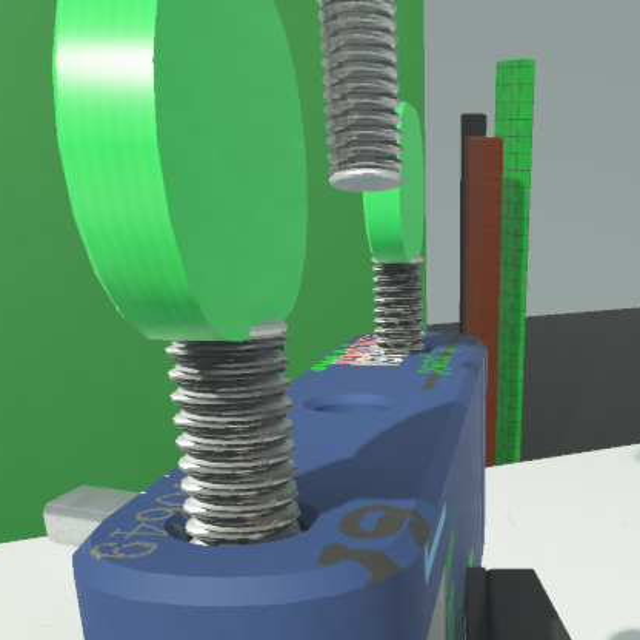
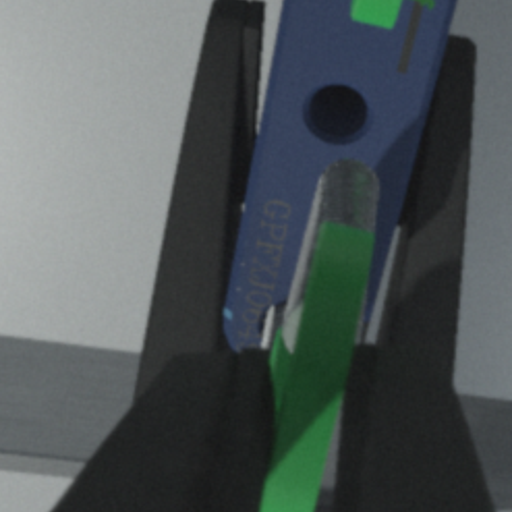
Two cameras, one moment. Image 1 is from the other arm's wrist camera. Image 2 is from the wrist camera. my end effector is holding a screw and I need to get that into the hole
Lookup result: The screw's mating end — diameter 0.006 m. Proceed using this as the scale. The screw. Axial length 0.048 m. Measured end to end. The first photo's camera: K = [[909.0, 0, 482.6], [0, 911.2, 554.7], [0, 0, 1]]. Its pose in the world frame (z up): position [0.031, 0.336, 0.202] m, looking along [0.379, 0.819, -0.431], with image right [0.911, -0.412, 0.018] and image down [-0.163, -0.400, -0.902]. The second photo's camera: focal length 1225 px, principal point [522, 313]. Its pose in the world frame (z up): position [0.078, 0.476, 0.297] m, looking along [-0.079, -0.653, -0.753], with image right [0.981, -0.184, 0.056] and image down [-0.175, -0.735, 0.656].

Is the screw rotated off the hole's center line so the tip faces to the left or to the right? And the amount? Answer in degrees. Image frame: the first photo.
1° right

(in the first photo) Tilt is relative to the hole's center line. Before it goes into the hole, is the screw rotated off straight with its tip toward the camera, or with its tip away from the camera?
It's rotated with its tip toward the camera.

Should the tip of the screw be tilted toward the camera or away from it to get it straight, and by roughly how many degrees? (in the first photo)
Away from the camera, 11°

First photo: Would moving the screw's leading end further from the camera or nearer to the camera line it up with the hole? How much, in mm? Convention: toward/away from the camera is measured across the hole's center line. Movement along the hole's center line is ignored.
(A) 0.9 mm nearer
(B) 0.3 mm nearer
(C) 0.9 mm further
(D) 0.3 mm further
A

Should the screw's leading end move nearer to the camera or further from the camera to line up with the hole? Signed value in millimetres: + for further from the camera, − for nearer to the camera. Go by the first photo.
-0.9

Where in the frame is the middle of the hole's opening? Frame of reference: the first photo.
[350, 402]

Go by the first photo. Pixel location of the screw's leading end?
[367, 184]

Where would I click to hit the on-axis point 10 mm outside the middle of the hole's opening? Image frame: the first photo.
[345, 277]

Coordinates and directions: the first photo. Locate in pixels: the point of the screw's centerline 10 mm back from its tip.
[359, 45]

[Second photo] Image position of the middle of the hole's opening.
[338, 113]

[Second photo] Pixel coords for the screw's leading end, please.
[349, 185]

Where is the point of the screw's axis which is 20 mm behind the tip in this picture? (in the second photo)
[334, 263]

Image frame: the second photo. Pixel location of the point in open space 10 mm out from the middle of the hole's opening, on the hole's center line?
[333, 158]

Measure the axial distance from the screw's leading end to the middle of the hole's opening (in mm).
16.9

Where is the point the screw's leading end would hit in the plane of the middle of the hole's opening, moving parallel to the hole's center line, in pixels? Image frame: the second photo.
[356, 107]

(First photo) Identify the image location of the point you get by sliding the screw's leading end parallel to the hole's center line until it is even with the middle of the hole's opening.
[374, 400]
